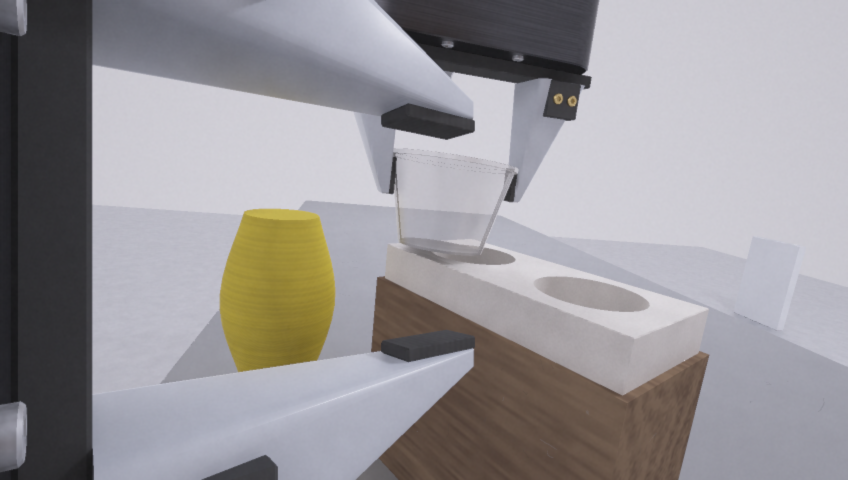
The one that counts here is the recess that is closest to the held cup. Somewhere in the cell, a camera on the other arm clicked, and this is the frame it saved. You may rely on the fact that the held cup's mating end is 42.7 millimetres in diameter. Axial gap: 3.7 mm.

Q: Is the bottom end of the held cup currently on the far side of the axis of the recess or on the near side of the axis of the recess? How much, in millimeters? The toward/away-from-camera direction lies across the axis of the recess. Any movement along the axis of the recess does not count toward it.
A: Unclear from this view: probably between 15.0 mm to the near side and 4.0 mm to the near side. A closer look or another angle would help.
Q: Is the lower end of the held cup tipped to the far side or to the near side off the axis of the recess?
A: Near side
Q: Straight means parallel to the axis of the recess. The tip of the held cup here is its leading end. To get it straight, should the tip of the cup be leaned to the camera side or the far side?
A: Lean it 5° to the far side.
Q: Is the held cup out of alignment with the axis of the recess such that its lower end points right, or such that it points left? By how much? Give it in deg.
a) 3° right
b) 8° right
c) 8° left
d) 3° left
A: d
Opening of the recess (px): (472, 253)
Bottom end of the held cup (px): (439, 246)
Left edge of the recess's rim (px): (430, 248)
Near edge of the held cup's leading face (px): (437, 252)
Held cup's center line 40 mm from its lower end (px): (451, 167)
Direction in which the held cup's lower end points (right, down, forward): [-0.15, 0.98, 0.12]
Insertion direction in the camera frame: [-0.10, 0.98, 0.20]
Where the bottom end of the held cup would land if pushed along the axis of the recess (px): (438, 253)
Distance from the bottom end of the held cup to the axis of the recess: 20.2 mm
